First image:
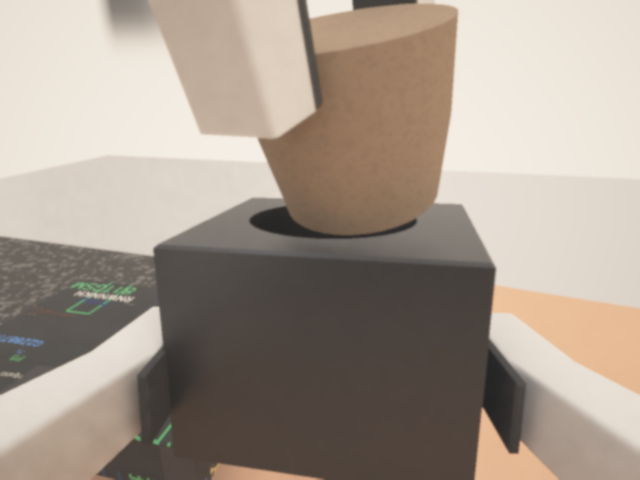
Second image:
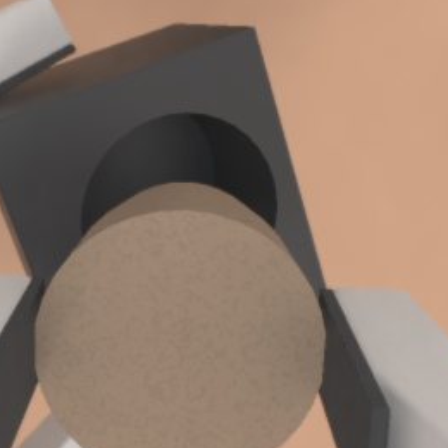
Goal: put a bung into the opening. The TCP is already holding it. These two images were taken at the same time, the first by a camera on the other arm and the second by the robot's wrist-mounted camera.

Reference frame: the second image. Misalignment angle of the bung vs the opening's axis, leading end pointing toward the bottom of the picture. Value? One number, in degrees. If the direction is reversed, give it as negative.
-1

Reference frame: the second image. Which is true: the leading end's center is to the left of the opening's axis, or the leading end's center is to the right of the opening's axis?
Left

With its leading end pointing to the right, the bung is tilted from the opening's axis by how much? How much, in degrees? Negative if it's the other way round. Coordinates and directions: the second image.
20

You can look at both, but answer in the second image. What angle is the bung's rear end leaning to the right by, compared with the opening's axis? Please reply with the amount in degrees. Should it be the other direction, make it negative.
-20

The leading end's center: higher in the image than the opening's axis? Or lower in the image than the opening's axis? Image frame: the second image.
Lower

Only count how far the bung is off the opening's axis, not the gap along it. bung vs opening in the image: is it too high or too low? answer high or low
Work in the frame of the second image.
low
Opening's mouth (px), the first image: (332, 217)
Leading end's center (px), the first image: (361, 193)
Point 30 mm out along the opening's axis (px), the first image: (333, 60)
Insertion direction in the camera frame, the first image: [0.00, 0.97, 0.26]
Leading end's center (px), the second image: (182, 270)
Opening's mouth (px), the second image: (183, 215)
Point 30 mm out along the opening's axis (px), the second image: (261, 272)
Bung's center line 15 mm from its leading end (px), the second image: (181, 306)
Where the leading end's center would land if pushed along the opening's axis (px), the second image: (171, 259)
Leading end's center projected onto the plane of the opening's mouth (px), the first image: (360, 223)

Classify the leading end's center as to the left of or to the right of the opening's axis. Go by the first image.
Right

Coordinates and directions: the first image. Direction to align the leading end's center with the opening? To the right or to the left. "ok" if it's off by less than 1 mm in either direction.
Left
